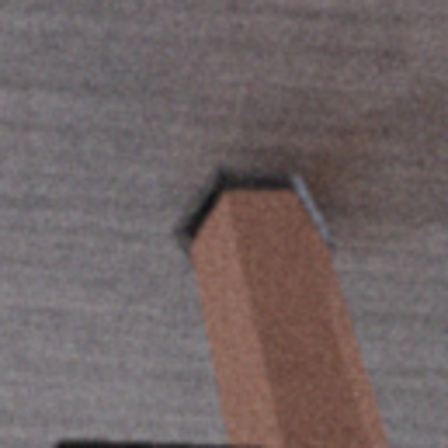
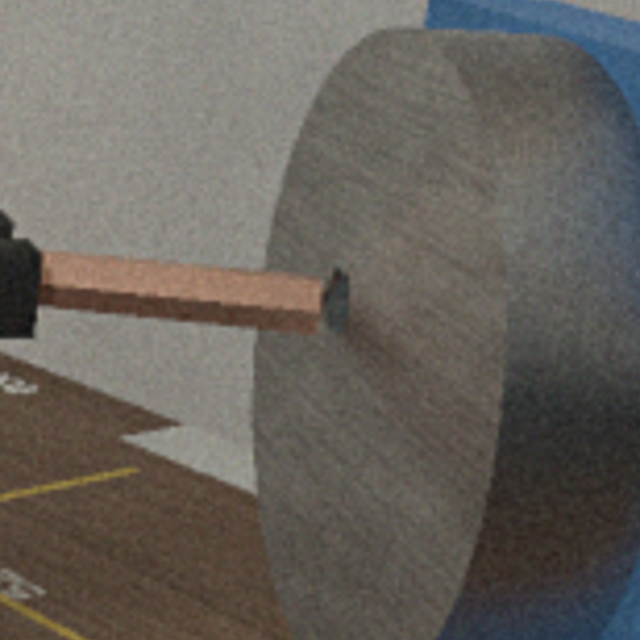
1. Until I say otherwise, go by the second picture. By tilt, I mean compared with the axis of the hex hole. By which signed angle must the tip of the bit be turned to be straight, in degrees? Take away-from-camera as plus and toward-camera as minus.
+11.2°
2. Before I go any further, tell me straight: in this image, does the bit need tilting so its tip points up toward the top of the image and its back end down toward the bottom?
Yes
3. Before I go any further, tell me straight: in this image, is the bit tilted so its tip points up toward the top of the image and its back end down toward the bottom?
No
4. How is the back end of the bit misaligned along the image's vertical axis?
Tilted up
